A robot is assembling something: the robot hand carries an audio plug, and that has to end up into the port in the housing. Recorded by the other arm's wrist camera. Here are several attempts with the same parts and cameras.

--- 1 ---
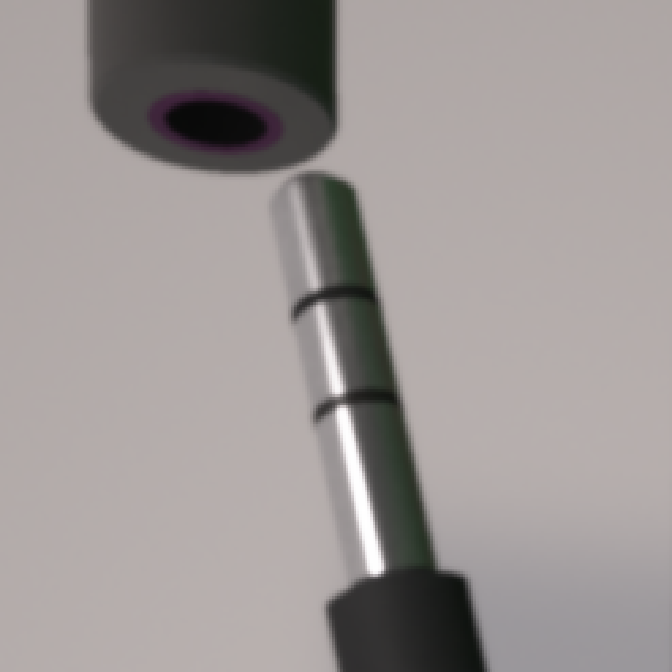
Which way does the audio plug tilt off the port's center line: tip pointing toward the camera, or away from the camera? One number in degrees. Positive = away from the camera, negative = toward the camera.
11.8

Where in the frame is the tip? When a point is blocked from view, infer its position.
(310, 191)

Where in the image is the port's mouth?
(216, 123)

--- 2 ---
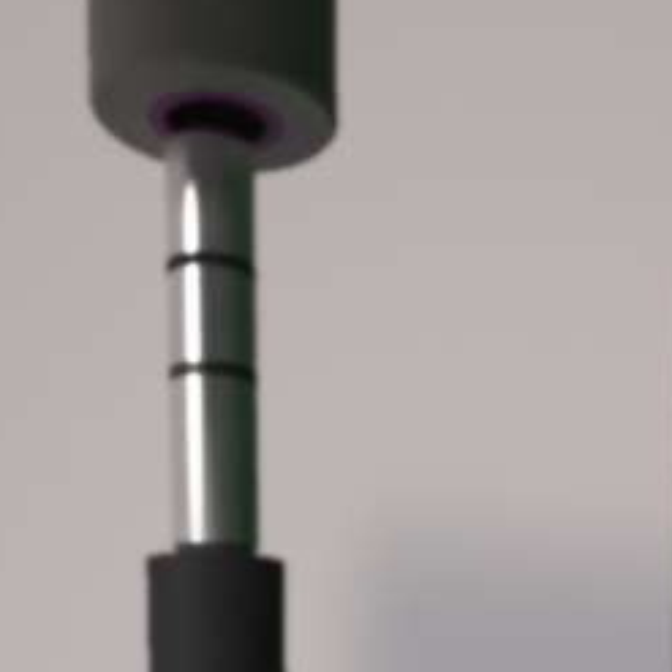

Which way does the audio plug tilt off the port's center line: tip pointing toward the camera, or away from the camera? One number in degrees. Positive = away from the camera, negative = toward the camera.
0.0

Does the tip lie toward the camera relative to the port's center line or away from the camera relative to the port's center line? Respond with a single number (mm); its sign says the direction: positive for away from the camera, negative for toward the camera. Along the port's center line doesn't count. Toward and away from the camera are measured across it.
2.1

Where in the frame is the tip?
(209, 139)

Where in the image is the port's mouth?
(216, 123)

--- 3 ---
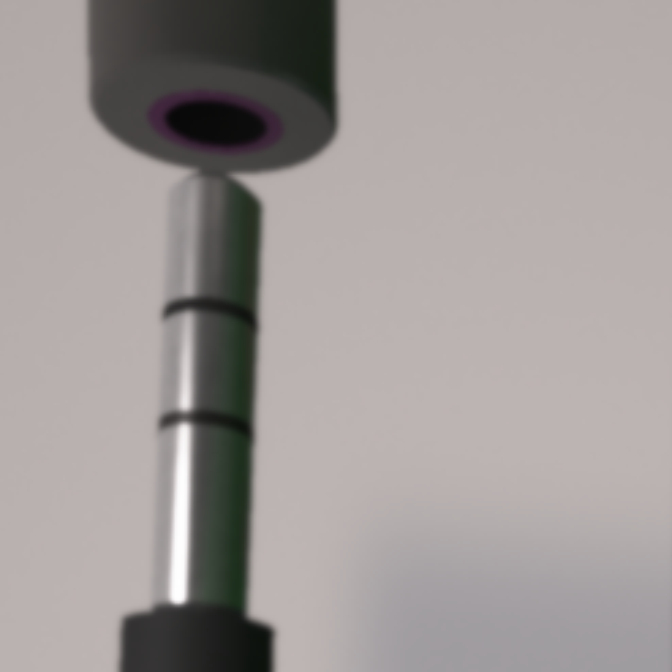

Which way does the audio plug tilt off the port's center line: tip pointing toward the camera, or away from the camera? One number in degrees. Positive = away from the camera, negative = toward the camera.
7.2

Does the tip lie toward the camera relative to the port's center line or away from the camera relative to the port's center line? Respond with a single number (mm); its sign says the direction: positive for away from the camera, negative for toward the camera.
-3.7

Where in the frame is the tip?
(216, 190)

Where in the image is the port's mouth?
(216, 123)

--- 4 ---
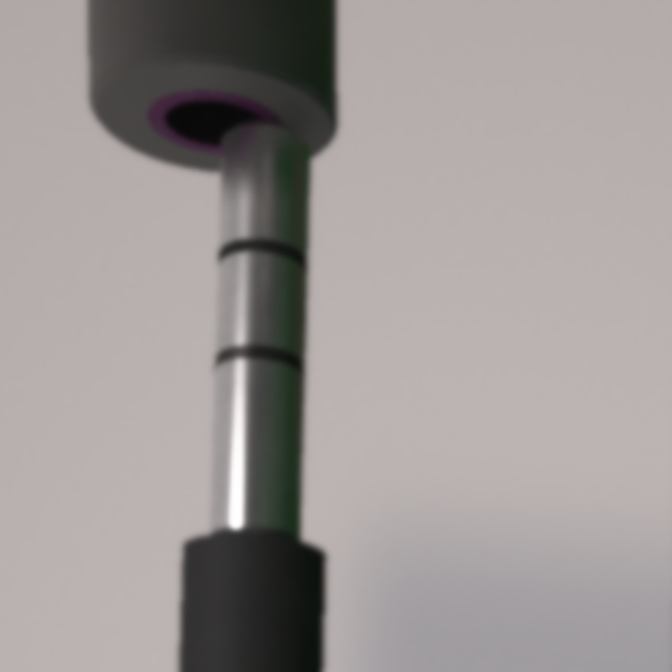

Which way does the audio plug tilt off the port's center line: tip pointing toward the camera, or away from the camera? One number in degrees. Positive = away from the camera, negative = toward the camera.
6.9

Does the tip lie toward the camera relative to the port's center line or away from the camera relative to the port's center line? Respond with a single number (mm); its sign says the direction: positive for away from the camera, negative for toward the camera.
0.6

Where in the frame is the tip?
(267, 138)

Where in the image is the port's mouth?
(216, 123)

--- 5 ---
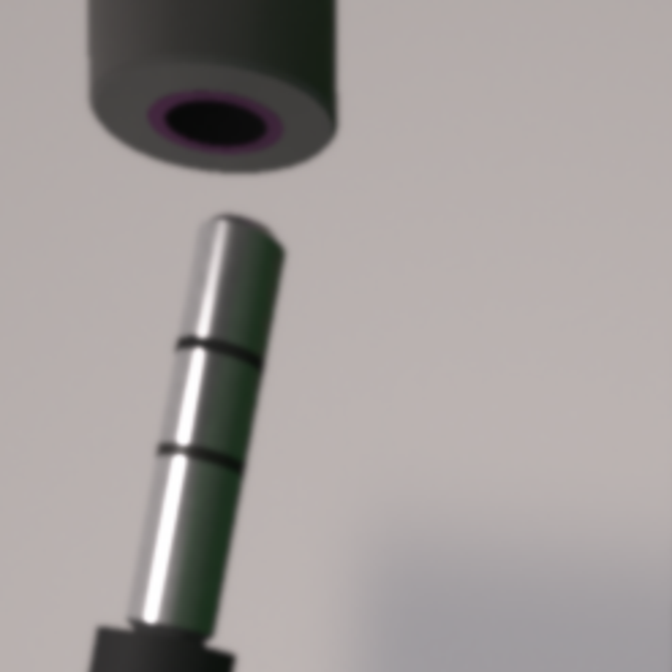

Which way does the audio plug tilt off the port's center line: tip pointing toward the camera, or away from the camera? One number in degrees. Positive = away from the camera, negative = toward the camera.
0.3

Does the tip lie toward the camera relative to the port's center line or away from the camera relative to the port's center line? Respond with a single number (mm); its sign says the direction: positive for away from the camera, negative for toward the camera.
0.8

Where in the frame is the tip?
(244, 228)

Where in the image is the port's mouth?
(216, 123)

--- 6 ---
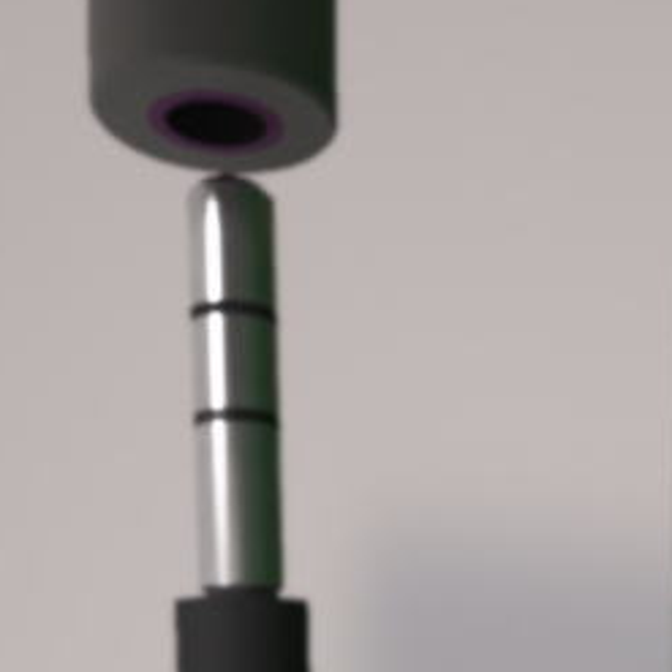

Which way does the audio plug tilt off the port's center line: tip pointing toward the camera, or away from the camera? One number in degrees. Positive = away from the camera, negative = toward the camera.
-0.8

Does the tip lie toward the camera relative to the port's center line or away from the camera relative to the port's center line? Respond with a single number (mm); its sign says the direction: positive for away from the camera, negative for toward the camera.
3.2

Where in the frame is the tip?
(230, 186)

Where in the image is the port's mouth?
(216, 123)

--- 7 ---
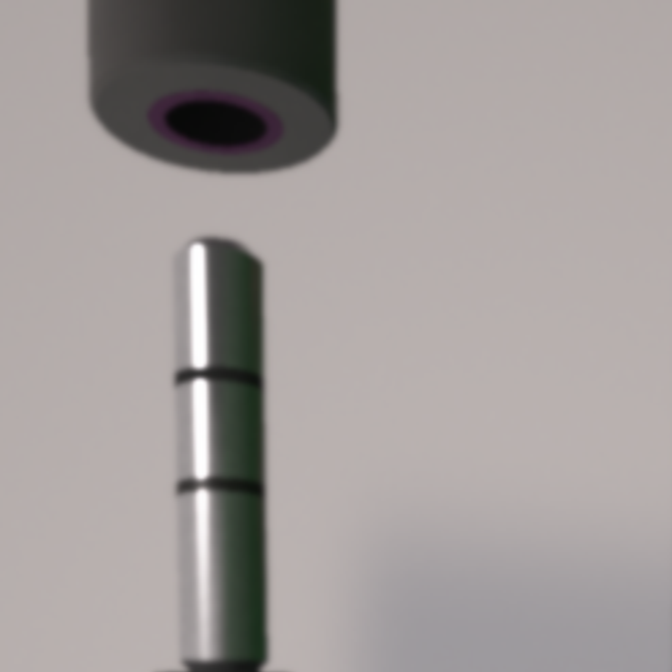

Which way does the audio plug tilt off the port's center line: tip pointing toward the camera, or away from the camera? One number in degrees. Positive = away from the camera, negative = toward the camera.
0.0

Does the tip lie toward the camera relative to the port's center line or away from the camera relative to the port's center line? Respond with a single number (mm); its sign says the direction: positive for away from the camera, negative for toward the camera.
0.0

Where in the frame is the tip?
(218, 249)

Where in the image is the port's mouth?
(216, 123)

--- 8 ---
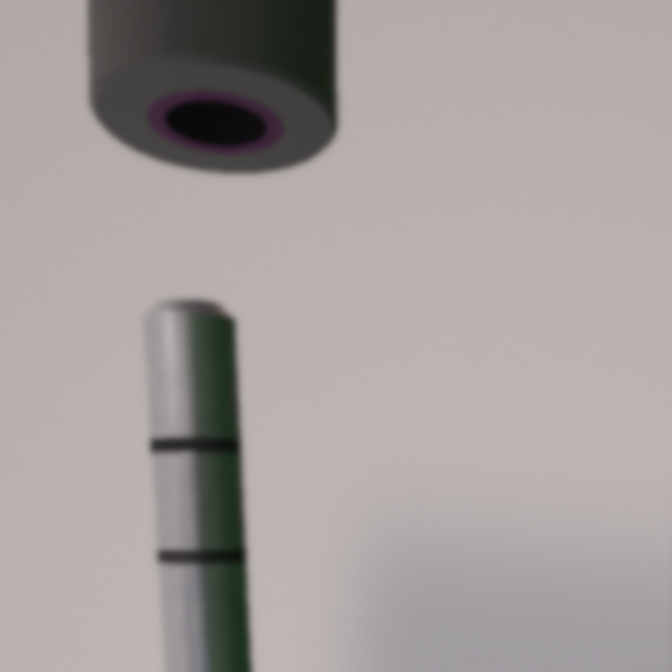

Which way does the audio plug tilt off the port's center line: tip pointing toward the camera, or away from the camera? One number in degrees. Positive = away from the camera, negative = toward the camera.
-9.1

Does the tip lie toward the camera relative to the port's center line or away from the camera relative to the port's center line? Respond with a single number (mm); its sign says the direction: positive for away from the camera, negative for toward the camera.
-2.2

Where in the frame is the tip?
(188, 304)

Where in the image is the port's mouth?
(216, 123)
